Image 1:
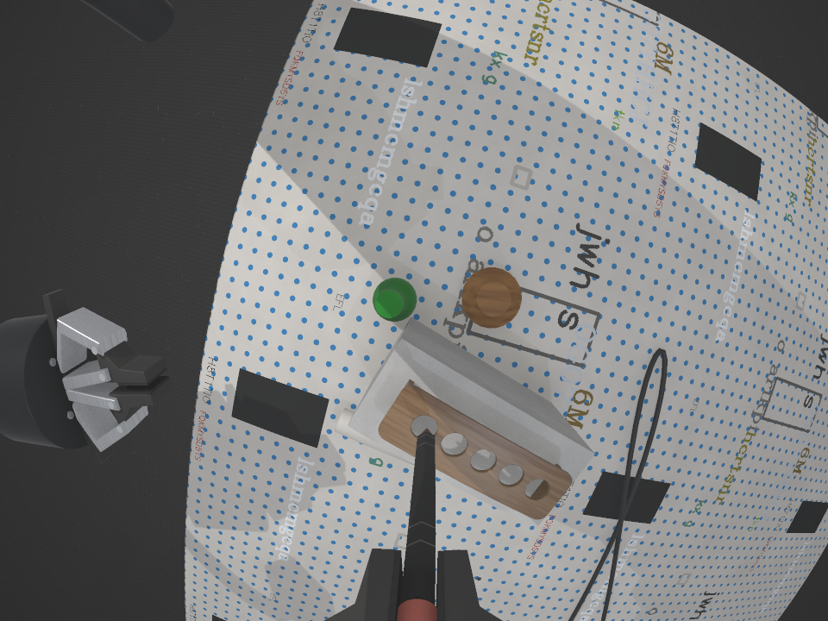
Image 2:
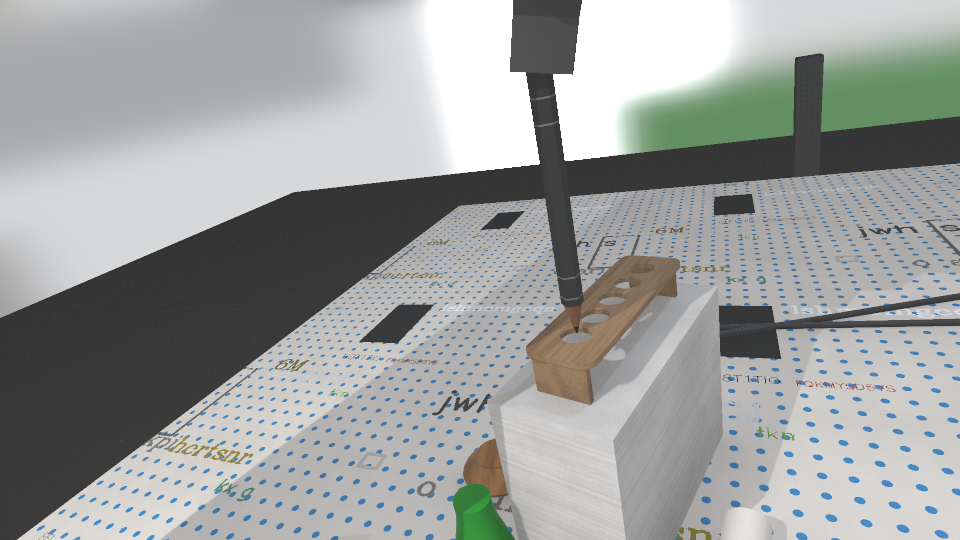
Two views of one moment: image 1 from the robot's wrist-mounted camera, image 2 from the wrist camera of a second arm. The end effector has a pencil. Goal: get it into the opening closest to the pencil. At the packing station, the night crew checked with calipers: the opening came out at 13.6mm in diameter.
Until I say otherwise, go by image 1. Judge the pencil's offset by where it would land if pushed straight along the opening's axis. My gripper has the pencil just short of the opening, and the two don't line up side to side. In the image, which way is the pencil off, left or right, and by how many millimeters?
Right, 1.3 mm

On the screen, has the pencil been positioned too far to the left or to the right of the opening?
It has been positioned too far to the right.
